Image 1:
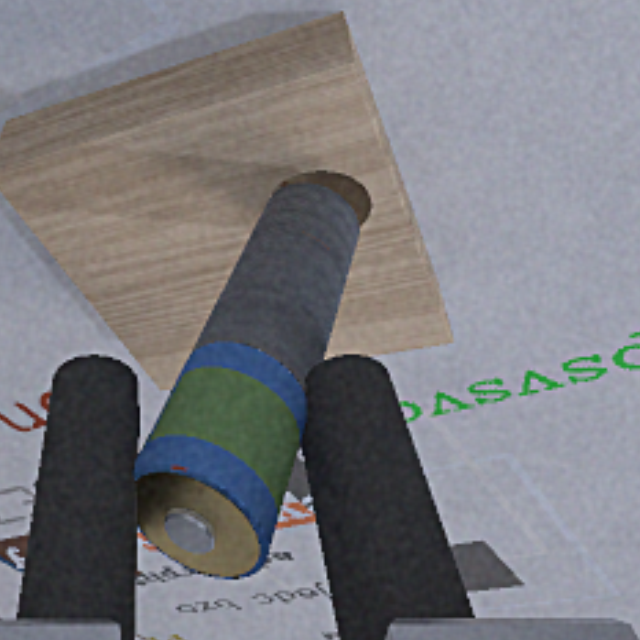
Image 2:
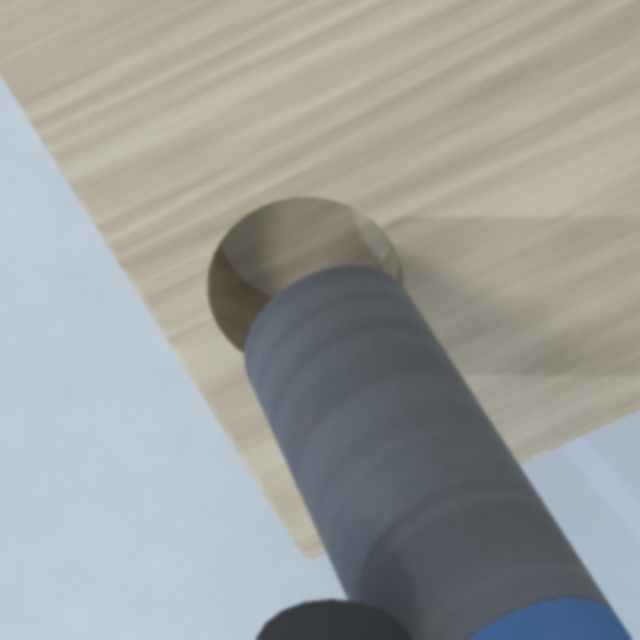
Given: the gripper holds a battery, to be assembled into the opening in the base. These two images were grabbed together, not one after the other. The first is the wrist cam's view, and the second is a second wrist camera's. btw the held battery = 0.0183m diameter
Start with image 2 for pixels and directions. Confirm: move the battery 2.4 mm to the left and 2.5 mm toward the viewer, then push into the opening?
No. Tilt the battery's tail end 19° to the left and 11° toward the viewer, pivoting on its tip. Then make that move, and slide it straight in.
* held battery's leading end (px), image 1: [311, 222]
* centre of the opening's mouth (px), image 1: [318, 207]
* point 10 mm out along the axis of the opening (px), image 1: [323, 246]
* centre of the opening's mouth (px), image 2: [306, 287]
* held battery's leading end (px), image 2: [329, 336]
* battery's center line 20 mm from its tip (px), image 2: [402, 470]
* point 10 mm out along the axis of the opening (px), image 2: [305, 332]
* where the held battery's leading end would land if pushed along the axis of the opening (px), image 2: [329, 307]
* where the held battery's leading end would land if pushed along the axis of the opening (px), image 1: [308, 198]
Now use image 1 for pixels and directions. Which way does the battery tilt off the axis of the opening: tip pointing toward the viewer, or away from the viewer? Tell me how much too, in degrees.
away, 15°
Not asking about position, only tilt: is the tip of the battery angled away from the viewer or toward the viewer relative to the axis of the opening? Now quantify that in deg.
away, 15°
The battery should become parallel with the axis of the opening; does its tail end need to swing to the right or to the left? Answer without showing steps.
right
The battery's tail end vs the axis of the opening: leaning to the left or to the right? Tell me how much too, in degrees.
left, 15°
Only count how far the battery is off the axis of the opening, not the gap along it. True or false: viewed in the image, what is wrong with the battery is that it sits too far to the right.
False
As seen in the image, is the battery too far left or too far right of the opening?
Too far left
